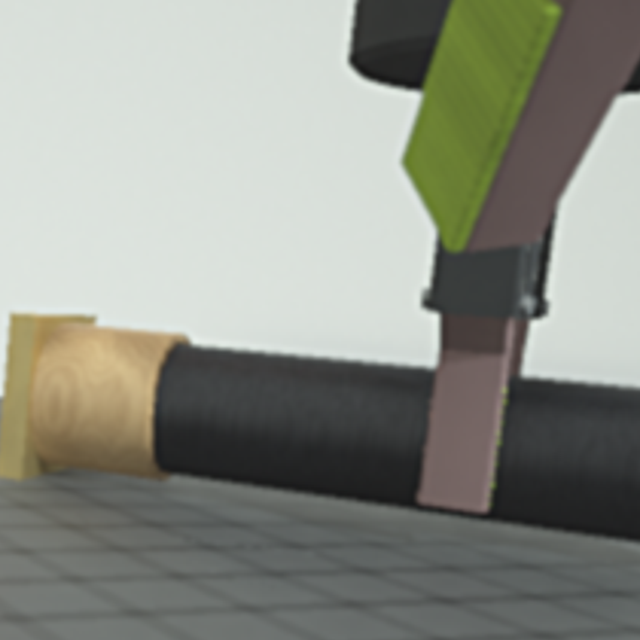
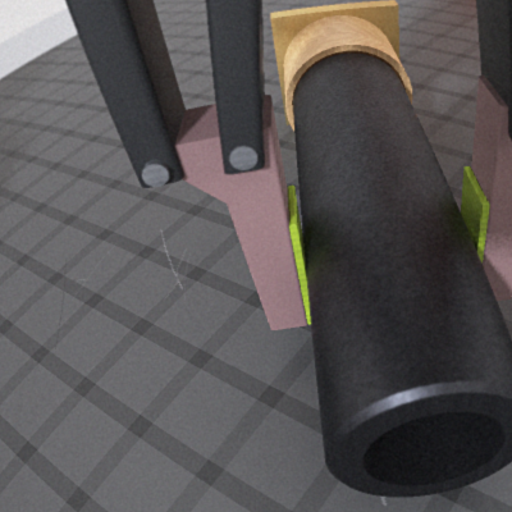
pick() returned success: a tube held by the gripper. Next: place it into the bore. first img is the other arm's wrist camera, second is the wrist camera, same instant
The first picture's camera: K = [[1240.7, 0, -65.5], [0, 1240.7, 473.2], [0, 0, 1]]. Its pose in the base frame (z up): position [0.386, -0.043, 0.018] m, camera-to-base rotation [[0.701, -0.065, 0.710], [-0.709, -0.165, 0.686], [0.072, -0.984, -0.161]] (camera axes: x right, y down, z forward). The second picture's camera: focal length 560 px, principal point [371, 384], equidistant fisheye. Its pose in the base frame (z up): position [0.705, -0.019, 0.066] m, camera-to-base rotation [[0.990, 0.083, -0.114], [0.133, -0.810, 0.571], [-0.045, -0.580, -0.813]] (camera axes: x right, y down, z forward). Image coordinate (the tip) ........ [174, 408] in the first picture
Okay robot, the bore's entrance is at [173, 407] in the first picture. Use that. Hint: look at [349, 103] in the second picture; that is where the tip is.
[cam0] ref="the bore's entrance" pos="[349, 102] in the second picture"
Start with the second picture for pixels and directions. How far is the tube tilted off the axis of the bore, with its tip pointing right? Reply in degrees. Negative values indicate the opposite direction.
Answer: 0
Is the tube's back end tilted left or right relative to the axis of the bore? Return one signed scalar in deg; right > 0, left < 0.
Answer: 0
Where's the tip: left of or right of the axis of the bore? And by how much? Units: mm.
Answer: 0.2 mm left
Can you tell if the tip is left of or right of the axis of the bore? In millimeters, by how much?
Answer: 0.2 mm left
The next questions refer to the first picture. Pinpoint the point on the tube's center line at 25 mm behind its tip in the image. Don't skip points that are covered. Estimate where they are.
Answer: [265, 420]
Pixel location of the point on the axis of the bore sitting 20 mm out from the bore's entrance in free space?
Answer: [246, 416]
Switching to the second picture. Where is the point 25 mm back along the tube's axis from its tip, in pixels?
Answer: [358, 140]
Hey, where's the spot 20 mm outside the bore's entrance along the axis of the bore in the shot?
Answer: [357, 131]
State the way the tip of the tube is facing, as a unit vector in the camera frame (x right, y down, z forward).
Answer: [-0.14, -0.80, 0.58]
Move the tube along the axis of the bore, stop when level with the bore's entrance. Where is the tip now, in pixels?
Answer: [349, 103]
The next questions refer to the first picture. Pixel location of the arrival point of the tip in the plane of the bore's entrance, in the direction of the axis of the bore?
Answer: [173, 408]
